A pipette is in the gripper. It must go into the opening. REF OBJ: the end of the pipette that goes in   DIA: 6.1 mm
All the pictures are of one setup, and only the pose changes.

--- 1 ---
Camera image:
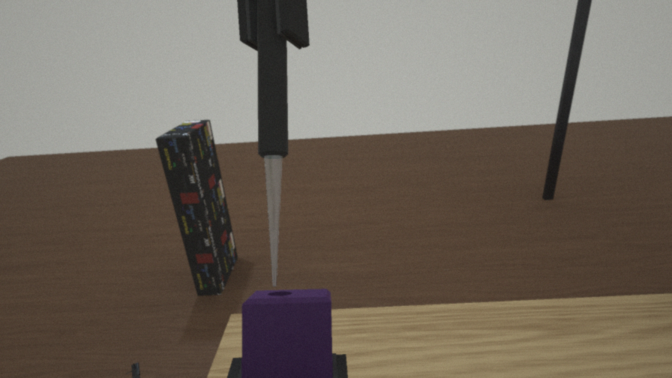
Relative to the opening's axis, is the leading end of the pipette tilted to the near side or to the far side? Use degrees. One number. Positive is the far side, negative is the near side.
0
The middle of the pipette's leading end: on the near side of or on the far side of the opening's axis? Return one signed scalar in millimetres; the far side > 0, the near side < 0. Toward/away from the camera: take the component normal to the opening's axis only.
0
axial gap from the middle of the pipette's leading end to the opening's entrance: 3 mm

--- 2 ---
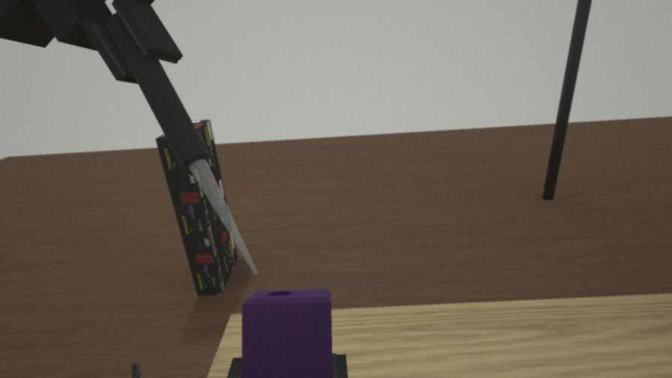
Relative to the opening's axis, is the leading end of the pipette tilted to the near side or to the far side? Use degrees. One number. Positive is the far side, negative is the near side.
-8
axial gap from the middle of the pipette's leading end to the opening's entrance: 6 mm

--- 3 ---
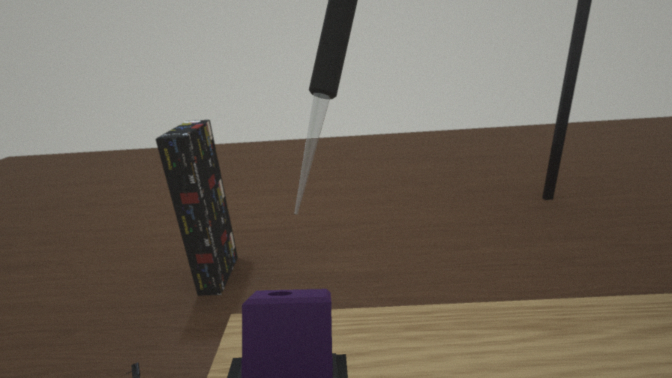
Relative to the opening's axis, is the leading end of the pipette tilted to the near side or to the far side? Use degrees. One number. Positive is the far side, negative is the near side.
8
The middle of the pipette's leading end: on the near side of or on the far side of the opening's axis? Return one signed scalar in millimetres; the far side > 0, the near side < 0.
6
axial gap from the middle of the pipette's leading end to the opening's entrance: 26 mm
